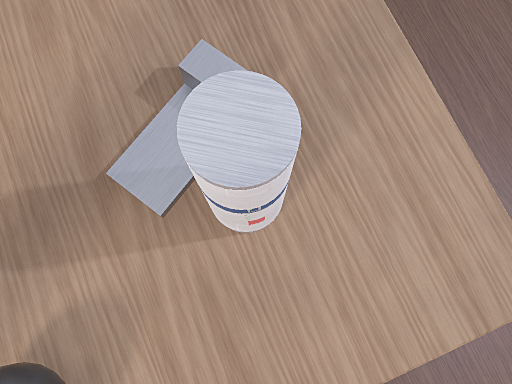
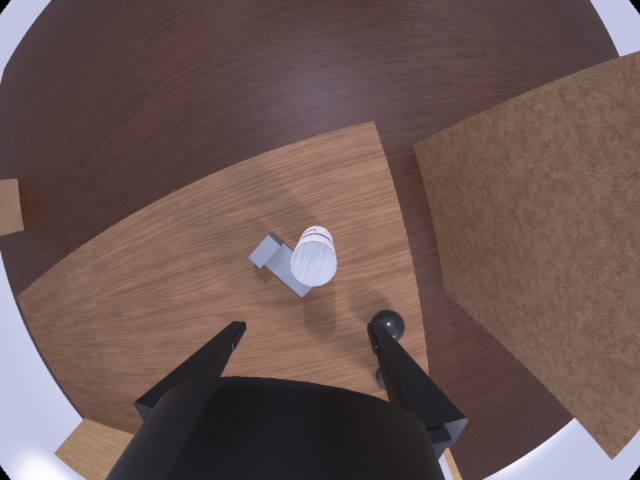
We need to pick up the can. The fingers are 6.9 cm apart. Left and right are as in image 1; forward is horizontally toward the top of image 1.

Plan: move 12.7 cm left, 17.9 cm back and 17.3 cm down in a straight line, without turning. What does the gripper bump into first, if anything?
Nothing
